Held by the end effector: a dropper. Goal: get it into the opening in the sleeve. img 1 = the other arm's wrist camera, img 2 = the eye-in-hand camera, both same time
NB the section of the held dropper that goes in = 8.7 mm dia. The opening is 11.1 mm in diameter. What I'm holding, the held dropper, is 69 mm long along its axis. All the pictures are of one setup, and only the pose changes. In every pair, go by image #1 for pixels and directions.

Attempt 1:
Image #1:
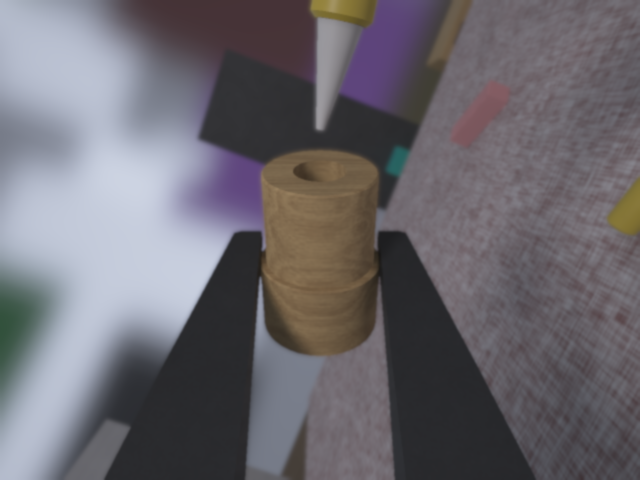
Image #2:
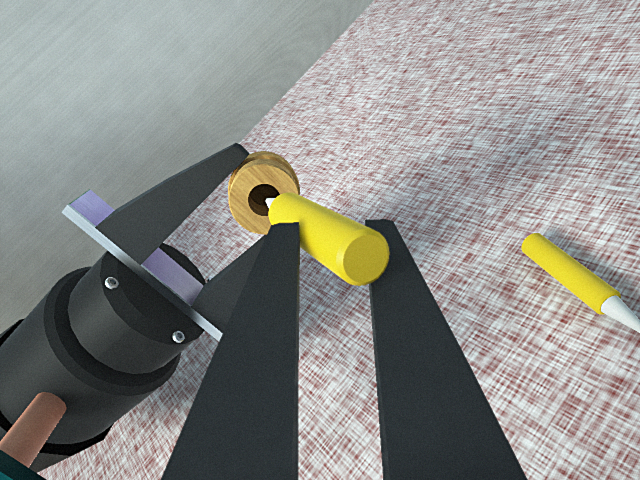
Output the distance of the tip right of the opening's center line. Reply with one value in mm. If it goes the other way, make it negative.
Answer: 0.0

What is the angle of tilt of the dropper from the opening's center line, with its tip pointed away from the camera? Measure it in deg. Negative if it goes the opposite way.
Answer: -11
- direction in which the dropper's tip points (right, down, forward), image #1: [-0.19, 0.92, 0.34]

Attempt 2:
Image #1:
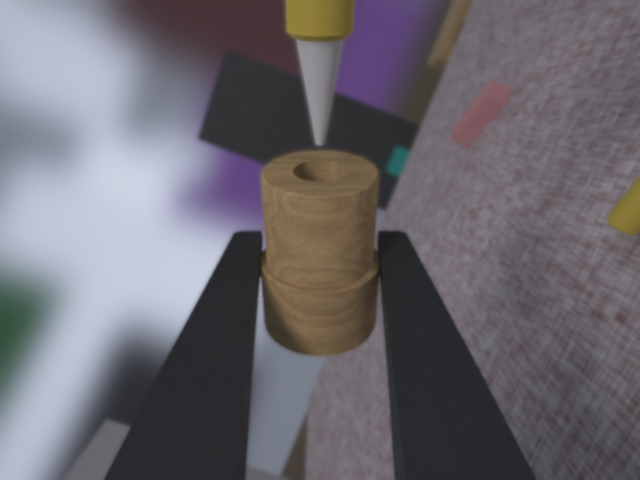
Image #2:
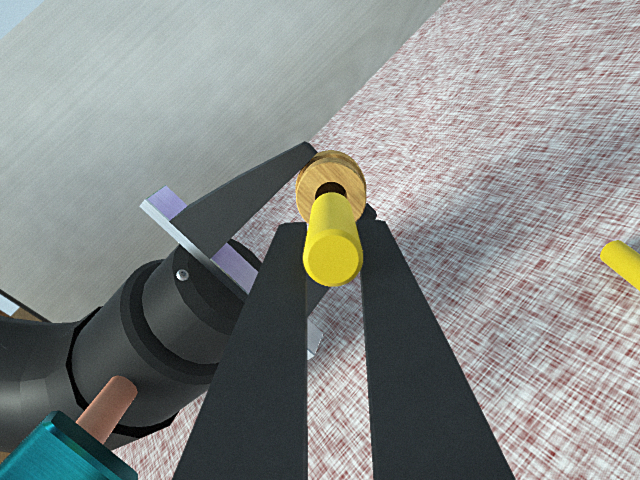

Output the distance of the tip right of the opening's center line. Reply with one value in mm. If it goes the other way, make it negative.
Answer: 0.0

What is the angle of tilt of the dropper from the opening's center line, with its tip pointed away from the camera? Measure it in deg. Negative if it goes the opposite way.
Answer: 0
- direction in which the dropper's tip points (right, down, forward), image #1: [0.00, 0.86, 0.51]
